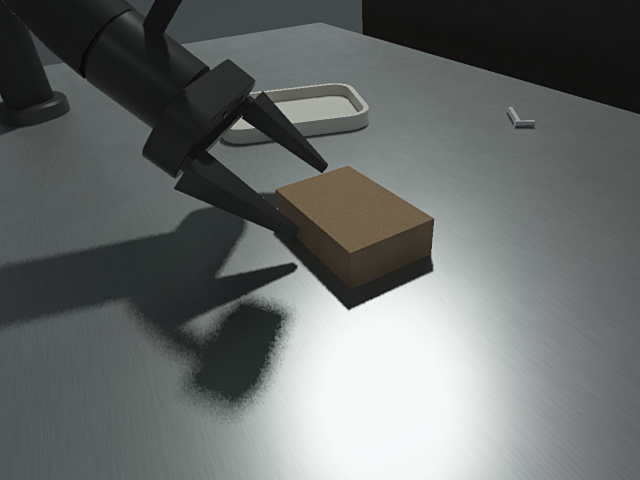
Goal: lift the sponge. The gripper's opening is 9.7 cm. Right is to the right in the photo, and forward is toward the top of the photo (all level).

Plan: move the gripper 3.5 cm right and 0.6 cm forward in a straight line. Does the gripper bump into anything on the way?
Yes.
